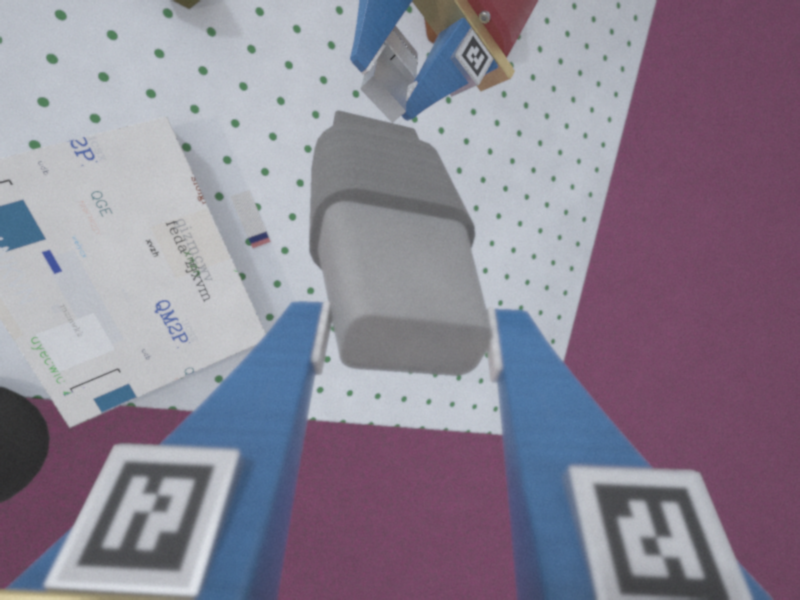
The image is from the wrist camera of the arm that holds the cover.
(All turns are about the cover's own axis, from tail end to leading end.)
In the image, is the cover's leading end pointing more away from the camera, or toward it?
Away
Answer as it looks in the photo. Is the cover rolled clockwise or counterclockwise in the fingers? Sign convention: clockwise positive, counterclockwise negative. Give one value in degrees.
15
